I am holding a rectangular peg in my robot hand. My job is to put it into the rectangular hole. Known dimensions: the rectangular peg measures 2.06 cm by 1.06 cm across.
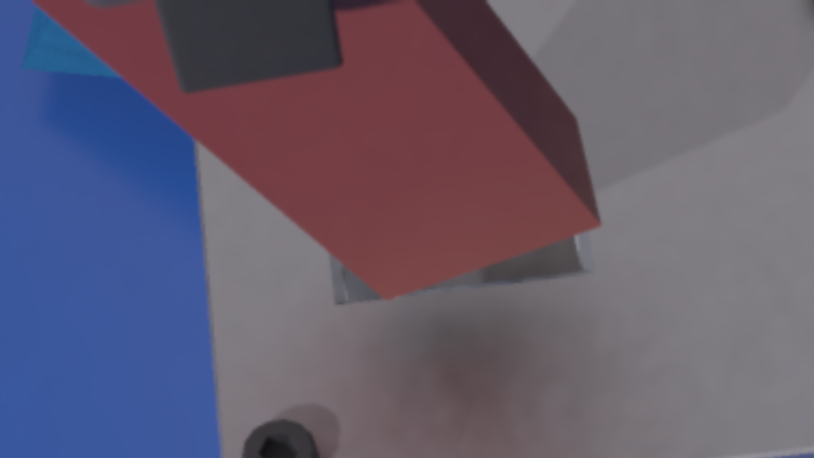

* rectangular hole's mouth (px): (456, 223)
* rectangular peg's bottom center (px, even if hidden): (485, 215)
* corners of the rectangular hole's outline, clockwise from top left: (331, 181), (565, 153), (583, 265), (344, 294)
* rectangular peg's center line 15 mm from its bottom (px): (422, 149)
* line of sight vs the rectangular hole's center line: 32°
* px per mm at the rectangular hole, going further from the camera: 9.2
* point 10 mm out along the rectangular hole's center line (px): (450, 163)
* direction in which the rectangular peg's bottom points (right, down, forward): [0.33, 0.20, 0.92]
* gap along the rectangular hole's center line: 10.3 mm
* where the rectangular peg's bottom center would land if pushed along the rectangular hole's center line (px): (489, 274)

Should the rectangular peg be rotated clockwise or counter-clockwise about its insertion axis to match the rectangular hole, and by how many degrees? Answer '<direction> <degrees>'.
clockwise 3

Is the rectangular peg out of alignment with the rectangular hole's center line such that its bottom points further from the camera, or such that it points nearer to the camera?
further

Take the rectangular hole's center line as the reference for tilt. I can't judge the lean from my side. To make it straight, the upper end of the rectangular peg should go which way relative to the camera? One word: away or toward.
away

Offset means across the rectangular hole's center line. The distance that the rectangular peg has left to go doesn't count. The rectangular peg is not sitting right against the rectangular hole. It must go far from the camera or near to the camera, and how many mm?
Far from the camera, by 5.8 mm.

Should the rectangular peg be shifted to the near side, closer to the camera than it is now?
No

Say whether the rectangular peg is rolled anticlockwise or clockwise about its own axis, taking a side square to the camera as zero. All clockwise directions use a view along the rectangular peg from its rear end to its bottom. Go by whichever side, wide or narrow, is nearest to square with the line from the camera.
clockwise

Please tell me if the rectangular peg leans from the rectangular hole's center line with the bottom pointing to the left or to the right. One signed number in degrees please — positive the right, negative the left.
19
